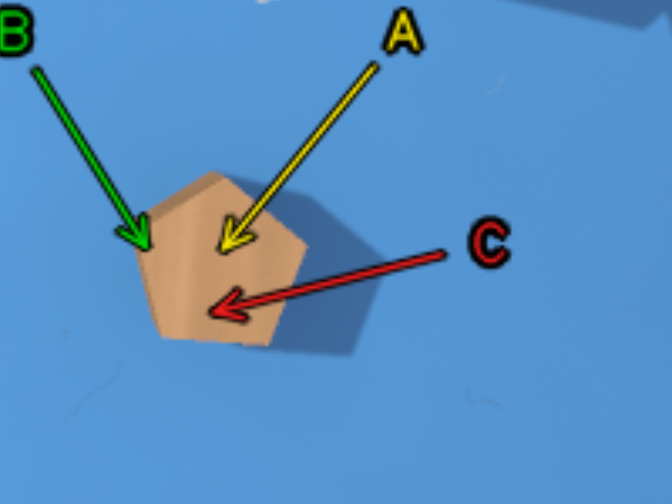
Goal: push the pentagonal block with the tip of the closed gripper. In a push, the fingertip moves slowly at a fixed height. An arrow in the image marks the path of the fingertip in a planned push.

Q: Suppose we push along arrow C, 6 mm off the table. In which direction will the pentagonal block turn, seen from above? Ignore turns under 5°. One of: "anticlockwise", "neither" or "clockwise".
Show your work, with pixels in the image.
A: The push goes from (442, 254) to (215, 311).
In the image, it goes mostly left.
The center of mass is at (212, 261). Projected to the push's height, it's at (209, 257).
The push's line passes below the center of mass.
Pushing left, below the center of mass, turns it clockwise.
Answer: clockwise
